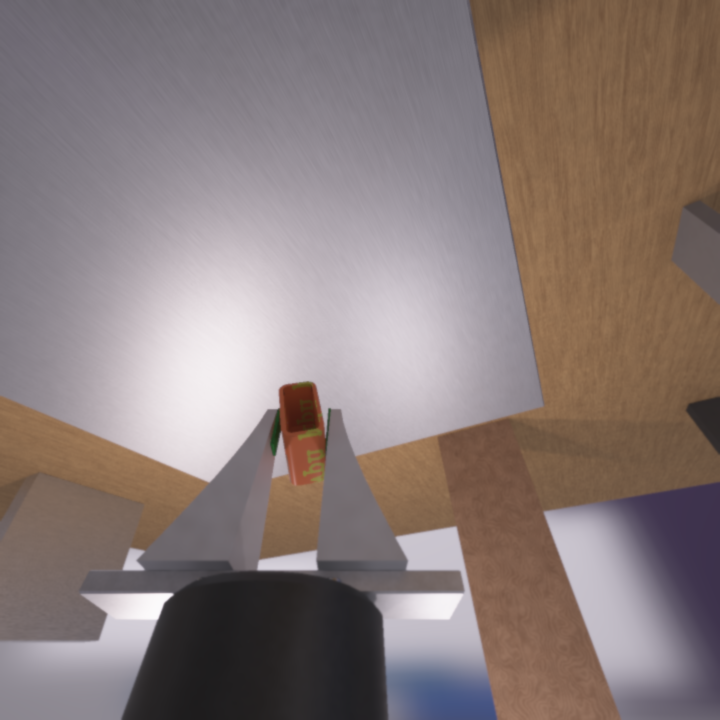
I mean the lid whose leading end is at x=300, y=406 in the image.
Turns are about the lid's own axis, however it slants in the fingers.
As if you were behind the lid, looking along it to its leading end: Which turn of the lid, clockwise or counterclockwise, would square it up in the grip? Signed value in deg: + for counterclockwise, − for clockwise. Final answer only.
13
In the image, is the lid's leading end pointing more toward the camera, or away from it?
Toward
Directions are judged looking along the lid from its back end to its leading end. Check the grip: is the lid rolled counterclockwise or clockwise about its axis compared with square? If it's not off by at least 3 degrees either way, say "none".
Clockwise
